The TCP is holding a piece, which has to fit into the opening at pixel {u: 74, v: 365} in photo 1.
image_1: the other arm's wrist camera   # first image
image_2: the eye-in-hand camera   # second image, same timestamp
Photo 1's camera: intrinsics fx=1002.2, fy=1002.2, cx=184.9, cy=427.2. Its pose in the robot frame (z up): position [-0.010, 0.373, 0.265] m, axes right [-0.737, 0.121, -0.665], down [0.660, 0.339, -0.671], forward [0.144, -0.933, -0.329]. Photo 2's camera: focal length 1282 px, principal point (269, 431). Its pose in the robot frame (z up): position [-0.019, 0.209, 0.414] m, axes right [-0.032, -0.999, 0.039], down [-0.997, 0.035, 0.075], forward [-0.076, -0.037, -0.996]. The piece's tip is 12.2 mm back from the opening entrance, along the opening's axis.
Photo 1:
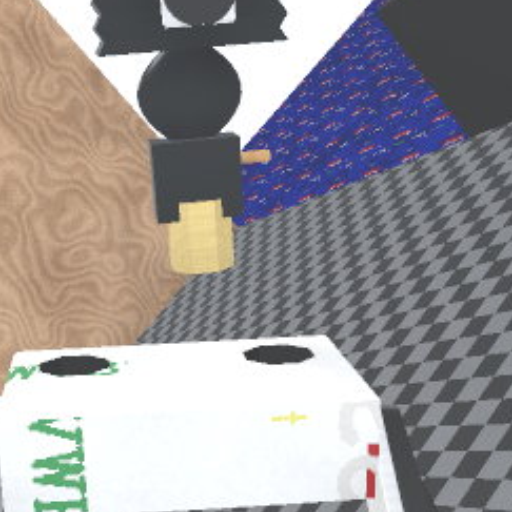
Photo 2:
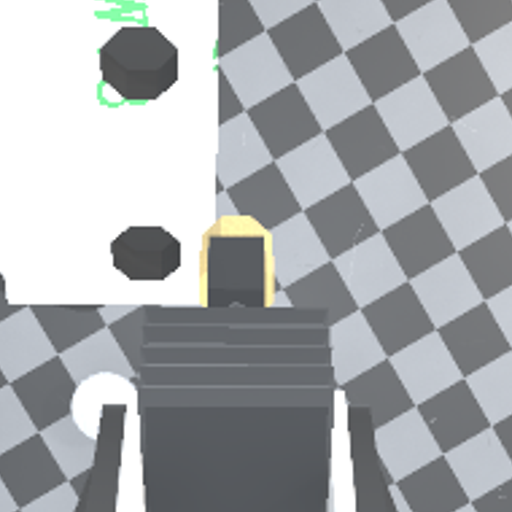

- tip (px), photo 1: (202, 266)
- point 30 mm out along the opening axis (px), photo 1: (59, 172)
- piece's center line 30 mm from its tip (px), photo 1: (188, 79)
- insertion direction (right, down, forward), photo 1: [0.03, 0.94, 0.34]
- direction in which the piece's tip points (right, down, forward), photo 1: [0.08, 0.92, 0.38]
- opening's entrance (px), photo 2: (139, 63)
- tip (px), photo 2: (236, 244)
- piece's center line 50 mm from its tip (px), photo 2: (236, 482)
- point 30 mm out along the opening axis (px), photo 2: (134, 184)
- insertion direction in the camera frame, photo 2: [-0.05, -0.70, 0.71]
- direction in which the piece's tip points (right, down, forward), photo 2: [-0.02, -0.66, 0.75]
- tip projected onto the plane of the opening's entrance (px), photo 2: (233, 197)
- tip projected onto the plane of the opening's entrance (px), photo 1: (204, 336)
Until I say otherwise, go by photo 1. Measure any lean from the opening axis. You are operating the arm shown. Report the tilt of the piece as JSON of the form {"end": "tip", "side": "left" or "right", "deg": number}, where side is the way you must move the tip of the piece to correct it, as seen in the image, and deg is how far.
{"end": "tip", "side": "left", "deg": 3}
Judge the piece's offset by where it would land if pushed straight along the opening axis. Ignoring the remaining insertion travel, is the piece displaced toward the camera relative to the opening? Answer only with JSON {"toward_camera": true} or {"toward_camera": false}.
{"toward_camera": false}
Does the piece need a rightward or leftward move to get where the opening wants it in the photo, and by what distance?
Leftward, 21.8 mm
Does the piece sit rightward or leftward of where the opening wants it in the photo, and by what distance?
Rightward, 21.8 mm
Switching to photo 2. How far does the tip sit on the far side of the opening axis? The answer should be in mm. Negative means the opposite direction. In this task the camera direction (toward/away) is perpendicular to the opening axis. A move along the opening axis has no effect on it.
22.2
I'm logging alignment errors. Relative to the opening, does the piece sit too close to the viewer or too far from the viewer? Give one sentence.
It sits too far from the viewer.
